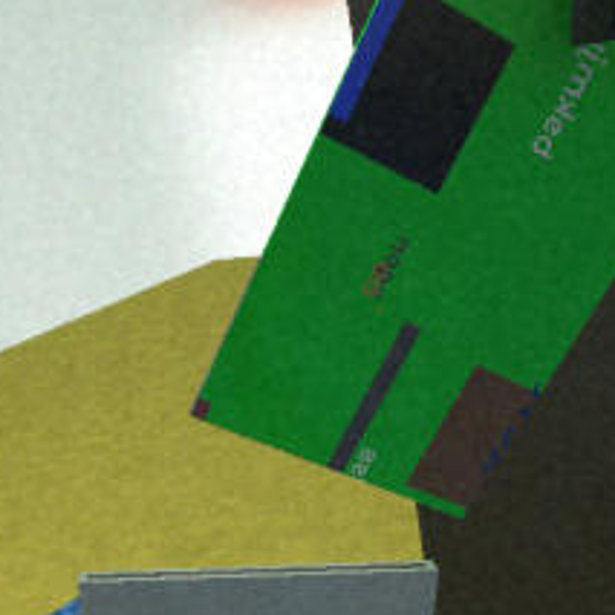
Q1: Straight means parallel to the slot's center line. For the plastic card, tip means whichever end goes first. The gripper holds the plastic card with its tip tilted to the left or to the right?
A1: The tip is tilted to the left.
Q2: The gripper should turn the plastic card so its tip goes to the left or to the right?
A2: So the tip goes to the right.
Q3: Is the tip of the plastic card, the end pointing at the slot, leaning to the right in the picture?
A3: No
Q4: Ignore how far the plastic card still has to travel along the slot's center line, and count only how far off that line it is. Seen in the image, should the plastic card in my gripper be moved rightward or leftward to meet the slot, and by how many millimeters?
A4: Leftward, 11.4 mm
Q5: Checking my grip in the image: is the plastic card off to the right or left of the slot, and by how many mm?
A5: Right, 11.4 mm
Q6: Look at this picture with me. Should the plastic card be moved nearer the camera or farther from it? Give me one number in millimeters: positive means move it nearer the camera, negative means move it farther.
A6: +16.6 mm
